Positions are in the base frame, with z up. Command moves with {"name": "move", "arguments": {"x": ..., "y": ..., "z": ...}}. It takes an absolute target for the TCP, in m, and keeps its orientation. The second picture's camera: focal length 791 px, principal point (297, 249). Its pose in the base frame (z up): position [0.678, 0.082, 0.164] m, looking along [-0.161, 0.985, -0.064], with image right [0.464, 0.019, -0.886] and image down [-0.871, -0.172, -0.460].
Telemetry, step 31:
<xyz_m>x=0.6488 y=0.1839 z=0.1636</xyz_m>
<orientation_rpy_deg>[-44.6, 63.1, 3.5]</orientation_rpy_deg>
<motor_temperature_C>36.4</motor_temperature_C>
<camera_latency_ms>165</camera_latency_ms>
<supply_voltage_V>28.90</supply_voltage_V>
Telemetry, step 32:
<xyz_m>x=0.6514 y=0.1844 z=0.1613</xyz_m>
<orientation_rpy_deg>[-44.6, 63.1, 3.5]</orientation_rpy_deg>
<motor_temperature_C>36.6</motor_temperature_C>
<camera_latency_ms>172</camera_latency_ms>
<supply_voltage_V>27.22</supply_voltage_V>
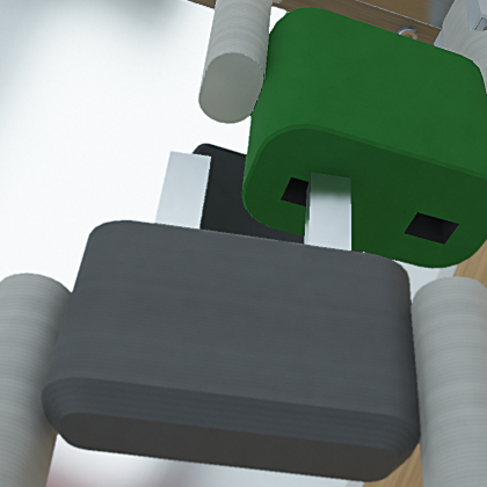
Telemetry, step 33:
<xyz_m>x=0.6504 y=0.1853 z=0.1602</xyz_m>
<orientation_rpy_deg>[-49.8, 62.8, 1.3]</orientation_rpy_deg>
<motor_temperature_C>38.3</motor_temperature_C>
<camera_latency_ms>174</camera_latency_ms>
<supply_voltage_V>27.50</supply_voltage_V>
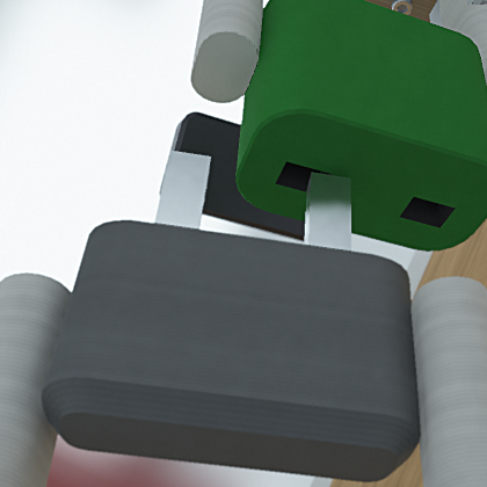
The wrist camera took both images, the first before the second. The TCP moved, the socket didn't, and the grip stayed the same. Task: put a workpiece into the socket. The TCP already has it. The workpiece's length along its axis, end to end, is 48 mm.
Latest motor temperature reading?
38.3 C
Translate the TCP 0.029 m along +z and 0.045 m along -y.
{"name": "move", "arguments": {"x": 0.6504, "y": 0.1403, "z": 0.1892}}
